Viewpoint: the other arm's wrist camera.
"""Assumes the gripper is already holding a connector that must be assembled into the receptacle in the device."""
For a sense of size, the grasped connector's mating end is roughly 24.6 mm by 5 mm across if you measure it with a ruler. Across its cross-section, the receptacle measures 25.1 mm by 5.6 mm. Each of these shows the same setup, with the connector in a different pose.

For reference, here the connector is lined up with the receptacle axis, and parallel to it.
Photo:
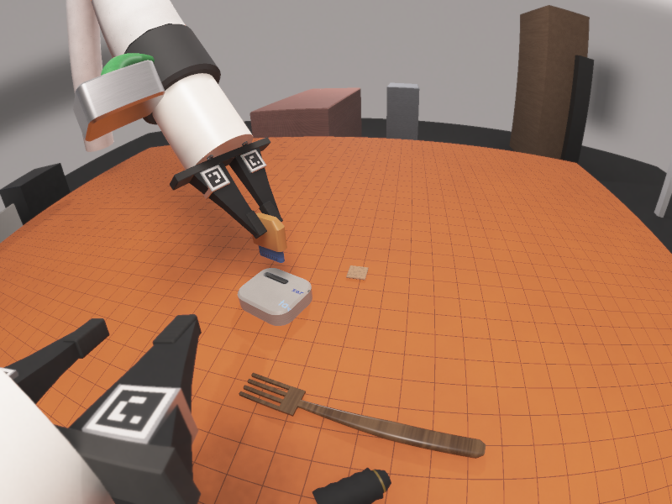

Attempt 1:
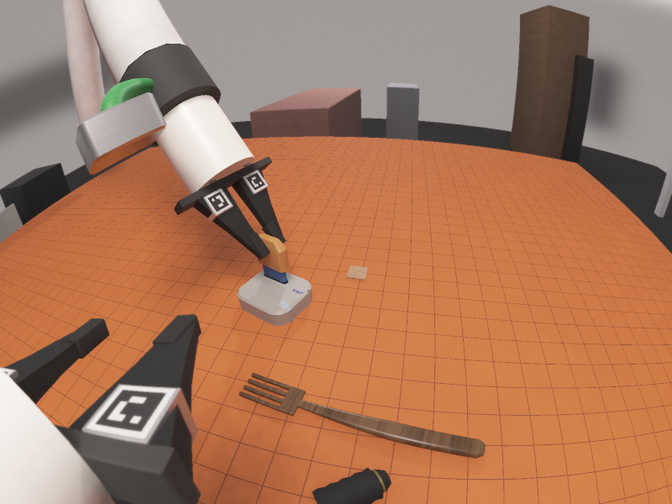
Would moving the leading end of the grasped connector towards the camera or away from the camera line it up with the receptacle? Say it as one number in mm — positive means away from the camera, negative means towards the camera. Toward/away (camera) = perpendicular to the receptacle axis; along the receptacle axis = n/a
2.1

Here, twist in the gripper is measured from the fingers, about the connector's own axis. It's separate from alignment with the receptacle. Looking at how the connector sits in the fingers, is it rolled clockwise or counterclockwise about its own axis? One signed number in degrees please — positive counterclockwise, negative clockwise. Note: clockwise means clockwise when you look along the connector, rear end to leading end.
-4

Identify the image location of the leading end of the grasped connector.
(275, 276)

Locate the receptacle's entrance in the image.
(275, 277)

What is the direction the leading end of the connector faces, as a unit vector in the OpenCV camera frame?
[0.05, 0.81, 0.58]
